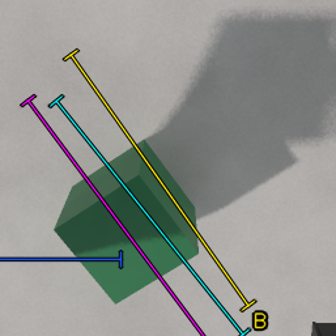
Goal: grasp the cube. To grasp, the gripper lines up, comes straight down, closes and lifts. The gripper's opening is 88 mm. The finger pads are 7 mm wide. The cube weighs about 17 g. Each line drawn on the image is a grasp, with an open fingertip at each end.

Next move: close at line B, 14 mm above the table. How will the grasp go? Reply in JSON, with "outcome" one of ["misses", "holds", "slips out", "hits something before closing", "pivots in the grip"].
{"outcome": "holds"}
